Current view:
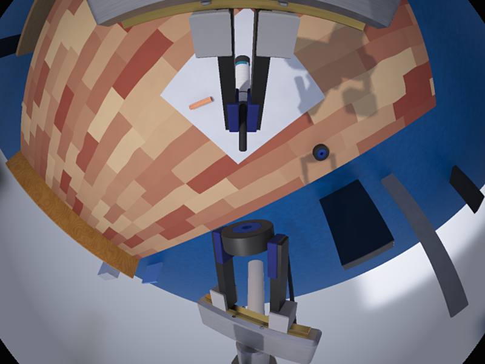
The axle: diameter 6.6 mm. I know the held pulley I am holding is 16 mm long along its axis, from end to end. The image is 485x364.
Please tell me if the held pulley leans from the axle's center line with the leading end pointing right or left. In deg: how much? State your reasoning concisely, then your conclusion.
Leading end at (246,227)
10 mm back along its center line: (248,238)
If it were straight, that would be at (246,238)
The difference has a component of 1.9 px right
At about 1.18 px/mm, that's 1.9 / 1.18 = 1.6 mm
Its tail end leans asin(1.6 / 10) = 9° that way, so its leading end points left
Answer: left, 9 degrees
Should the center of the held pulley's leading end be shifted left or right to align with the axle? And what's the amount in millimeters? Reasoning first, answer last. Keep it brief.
Leading end at (246,227), axle at (242,151)
Gap along the axis ≈ 63.1 mm
Pushed straight on, it lands at (246,151)
Its miss has a component of 3.9 px right
Scale that way ≈ 1.22 px/mm
Offset = 3.9 / 1.22 = 3.2 mm
Answer: left, 3.2 mm
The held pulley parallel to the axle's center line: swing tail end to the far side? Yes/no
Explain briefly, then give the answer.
If it were straight, the held pulley would be seen about 104° from end-on
It's seen about 108° from end-on
Its tail end leans 108 - 104 = 4° to the far side, so its leading end points to the near side
Answer: no
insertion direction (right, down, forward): [0.00, -1.00, 0.02]
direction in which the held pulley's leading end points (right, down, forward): [-0.17, -0.98, -0.05]
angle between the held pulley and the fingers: 6 degrees
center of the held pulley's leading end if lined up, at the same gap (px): (242,228)
